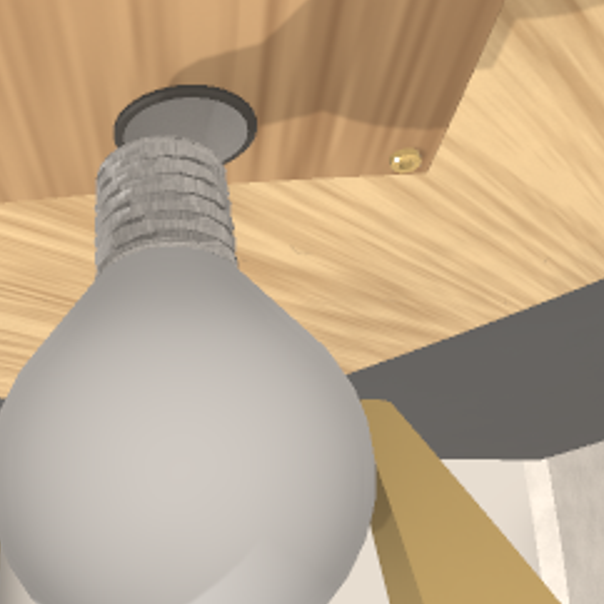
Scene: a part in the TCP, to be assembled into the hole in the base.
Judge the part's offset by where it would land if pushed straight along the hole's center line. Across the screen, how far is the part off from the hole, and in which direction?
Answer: 3.8 mm to the left

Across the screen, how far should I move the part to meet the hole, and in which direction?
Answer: 3.8 mm to the right

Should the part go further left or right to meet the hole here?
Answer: right

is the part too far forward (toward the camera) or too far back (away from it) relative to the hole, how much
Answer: too far forward, 6.0 mm

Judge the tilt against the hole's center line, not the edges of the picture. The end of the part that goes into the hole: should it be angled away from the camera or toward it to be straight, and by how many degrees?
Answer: Toward the camera, 8°
